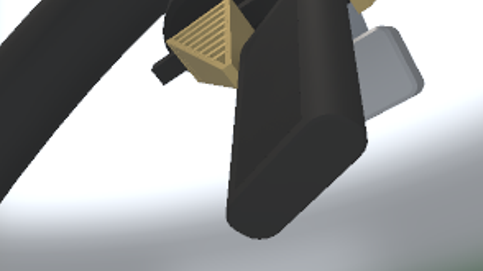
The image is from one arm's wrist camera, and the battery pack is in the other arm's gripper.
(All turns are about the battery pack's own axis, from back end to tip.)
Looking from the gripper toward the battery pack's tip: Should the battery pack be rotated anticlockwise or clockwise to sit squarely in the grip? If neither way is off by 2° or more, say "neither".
Anticlockwise

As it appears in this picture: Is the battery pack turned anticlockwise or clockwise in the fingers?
Anticlockwise

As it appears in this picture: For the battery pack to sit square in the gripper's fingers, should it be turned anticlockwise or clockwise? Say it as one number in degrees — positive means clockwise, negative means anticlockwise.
20
